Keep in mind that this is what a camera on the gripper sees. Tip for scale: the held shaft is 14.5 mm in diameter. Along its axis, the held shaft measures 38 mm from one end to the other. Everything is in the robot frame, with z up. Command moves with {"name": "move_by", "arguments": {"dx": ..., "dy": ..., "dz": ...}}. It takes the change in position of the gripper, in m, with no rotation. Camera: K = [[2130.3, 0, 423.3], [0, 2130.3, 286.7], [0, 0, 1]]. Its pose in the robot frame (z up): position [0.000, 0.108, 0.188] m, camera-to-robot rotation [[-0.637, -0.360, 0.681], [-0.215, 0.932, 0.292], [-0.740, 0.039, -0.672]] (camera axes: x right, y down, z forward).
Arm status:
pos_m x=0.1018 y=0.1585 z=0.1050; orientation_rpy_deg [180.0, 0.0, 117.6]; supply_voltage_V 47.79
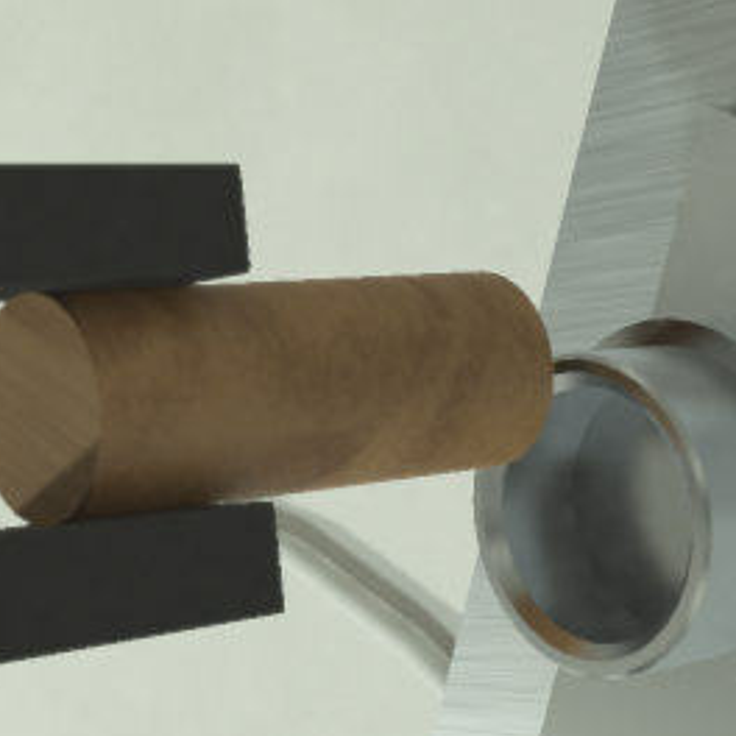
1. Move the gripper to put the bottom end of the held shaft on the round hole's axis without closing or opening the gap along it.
{"name": "move_by", "arguments": {"dx": -0.0111, "dy": 0.0069, "dz": 0.0000}}

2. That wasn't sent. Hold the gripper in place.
{"name": "move_by", "arguments": {"dx": 0.0000, "dy": 0.0000, "dz": 0.0000}}
